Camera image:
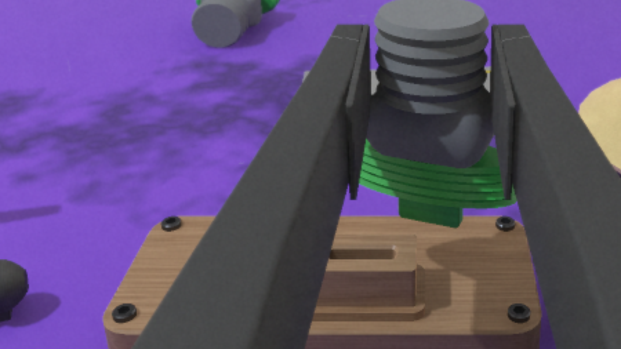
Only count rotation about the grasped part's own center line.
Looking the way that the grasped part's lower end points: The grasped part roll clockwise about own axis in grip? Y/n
Yes
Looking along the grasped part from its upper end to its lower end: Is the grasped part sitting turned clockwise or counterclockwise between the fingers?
Clockwise
